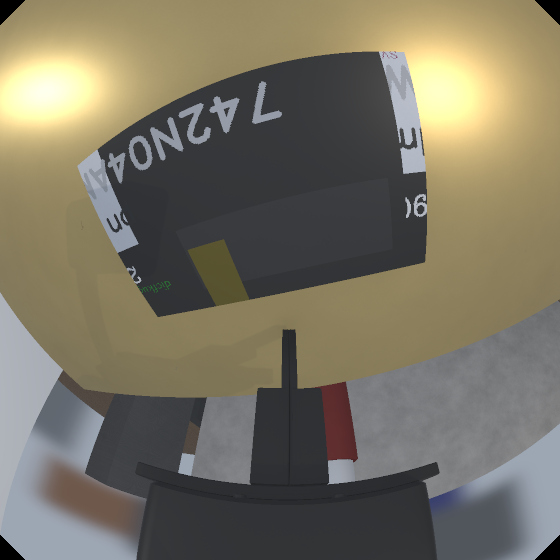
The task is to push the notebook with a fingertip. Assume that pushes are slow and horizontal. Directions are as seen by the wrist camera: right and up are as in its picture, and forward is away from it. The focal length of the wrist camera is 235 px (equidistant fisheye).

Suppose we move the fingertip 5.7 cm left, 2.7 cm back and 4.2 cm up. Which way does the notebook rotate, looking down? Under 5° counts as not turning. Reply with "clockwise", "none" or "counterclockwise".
clockwise
